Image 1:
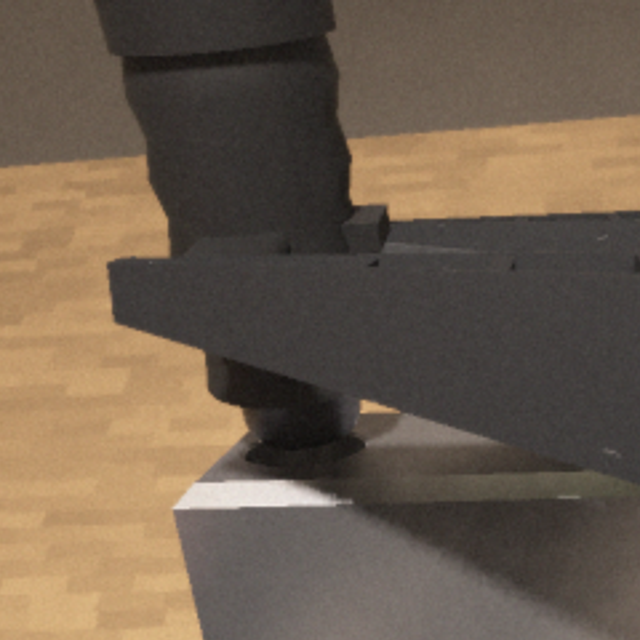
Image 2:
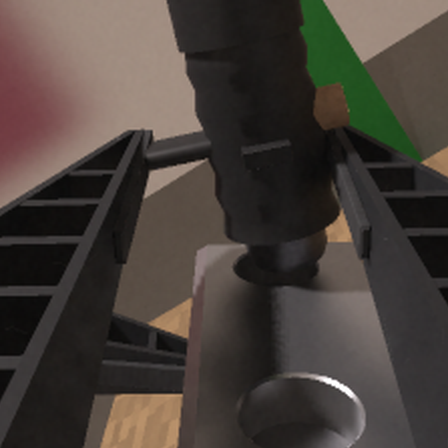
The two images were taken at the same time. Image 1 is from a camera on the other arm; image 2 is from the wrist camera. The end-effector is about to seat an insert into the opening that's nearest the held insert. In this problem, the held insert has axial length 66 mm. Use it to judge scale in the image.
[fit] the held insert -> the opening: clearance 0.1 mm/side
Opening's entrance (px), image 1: (305, 446)
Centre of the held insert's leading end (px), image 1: (306, 426)
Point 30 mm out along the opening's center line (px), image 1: (262, 169)
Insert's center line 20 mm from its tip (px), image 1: (270, 257)
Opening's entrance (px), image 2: (275, 265)
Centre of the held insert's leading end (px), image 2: (289, 255)
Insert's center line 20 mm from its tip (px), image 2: (266, 149)
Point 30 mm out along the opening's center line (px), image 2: (273, 101)
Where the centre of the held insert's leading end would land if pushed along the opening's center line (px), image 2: (289, 265)
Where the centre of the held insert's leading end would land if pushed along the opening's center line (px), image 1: (309, 441)
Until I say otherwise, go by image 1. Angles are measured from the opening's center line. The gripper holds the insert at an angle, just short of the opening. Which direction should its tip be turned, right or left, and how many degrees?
Left, 3.3 degrees
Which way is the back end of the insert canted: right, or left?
It's canted left.
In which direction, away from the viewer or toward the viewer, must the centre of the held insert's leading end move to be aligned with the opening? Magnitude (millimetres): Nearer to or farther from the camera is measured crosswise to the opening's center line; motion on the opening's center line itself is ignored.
2.4 mm toward
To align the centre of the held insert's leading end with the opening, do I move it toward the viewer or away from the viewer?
Toward
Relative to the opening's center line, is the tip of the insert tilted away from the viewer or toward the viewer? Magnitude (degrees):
10.5 degrees away
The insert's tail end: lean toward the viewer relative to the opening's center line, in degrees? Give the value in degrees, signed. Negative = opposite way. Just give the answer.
+10.5
